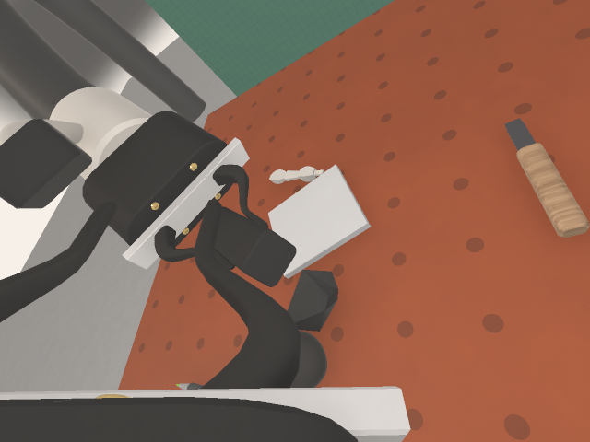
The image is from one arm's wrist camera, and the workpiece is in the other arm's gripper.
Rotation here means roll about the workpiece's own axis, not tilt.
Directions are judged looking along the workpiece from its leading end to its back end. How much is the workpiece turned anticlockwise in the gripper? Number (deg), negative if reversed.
9
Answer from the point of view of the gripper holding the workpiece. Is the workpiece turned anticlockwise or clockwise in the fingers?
Clockwise
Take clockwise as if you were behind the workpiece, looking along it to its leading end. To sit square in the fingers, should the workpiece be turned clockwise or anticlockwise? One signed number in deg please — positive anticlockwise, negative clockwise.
9
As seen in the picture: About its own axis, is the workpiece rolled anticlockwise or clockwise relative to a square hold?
Anticlockwise
